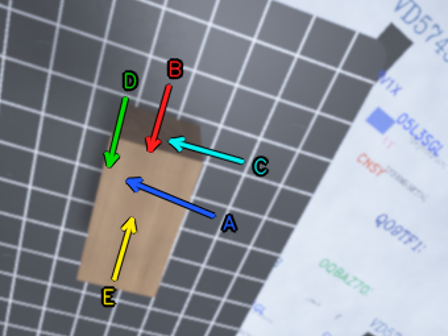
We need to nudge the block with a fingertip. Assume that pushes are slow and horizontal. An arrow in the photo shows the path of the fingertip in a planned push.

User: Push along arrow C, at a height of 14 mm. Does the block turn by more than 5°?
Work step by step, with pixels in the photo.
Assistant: The push goes from (242, 161) to (171, 141).
In the photo, it goes mostly left.
The center of mass is at (138, 202). Projected to the push's height, it's at (140, 189).
The push's line passes above the center of mass.
Pushing left, above the center of mass, turns it counterclockwise.
Answer: Yes.
